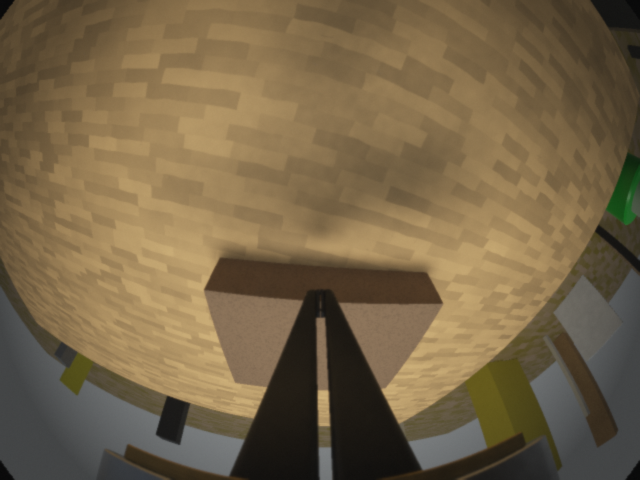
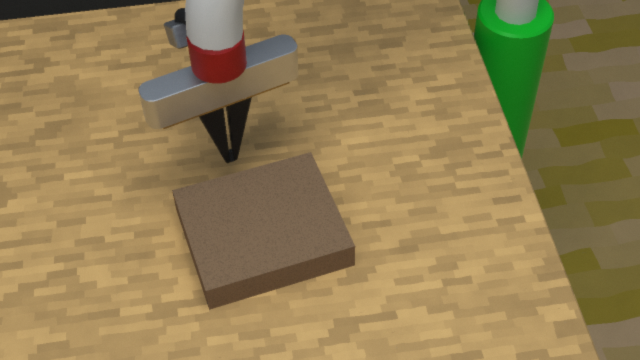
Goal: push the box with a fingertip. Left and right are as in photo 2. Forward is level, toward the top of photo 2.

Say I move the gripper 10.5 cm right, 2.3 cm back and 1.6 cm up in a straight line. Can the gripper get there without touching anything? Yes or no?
Yes
